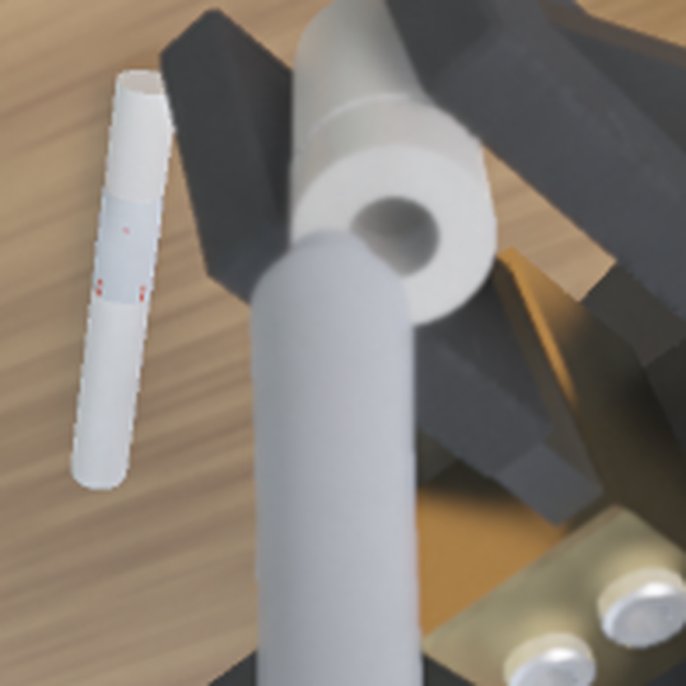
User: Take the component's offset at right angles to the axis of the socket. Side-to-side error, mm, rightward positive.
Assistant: -3.4 mm
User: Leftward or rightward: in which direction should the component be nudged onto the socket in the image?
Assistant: Rightward
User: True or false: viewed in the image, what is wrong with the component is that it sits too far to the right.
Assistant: False
